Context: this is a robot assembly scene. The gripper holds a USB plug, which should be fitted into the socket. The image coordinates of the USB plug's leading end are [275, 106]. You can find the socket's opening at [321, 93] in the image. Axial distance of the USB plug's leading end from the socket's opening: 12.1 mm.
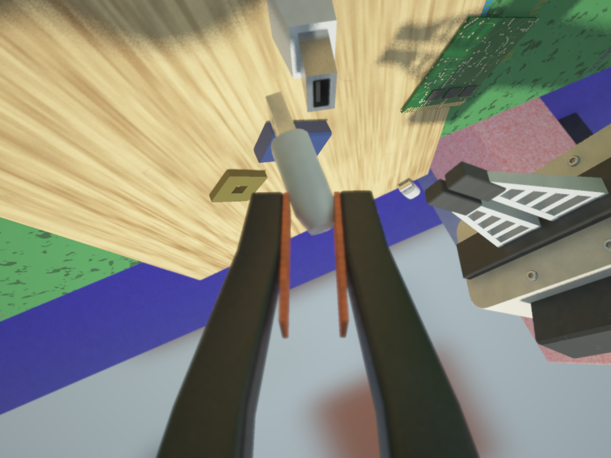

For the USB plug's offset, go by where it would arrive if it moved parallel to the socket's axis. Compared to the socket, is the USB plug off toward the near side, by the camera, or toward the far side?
Toward the near side, 13.5 mm.
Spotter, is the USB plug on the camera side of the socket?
Yes
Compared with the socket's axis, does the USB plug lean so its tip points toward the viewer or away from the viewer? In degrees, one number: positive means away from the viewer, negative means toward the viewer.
-5
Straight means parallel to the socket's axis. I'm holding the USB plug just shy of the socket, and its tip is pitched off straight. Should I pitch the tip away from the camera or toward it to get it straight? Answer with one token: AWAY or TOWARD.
AWAY
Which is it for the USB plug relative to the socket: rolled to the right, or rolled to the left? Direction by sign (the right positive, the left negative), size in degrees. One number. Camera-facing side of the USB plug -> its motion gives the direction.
0
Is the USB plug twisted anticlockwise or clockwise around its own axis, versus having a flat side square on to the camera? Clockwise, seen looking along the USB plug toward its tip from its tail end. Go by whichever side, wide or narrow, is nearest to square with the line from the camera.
Clockwise
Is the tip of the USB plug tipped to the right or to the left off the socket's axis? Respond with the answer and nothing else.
Left
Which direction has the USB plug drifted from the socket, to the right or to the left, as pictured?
It has drifted to the left.
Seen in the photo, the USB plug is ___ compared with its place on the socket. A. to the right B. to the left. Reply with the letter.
B
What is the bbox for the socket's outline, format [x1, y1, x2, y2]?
[313, 78, 329, 107]
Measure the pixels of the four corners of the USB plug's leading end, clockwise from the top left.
[264, 95], [281, 90], [284, 115], [269, 120]
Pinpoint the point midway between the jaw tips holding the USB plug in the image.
[311, 203]
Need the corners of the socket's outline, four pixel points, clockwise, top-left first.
[313, 81], [329, 78], [328, 105], [313, 107]
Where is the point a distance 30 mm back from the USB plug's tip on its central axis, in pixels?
[312, 203]
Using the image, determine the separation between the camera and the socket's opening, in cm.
12.7 cm
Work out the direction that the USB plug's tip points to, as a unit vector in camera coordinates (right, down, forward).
[-0.34, -0.91, 0.24]
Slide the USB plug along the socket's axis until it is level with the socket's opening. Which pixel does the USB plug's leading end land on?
[270, 71]
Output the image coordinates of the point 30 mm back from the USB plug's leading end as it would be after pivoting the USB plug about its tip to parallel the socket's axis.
[289, 205]
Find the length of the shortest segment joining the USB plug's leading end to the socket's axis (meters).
0.0195 m
